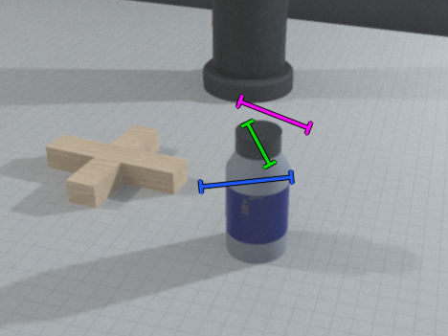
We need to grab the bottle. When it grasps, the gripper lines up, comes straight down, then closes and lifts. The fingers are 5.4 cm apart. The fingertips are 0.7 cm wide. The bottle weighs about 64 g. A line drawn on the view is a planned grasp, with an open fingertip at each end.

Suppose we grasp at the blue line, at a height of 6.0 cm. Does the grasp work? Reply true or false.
false
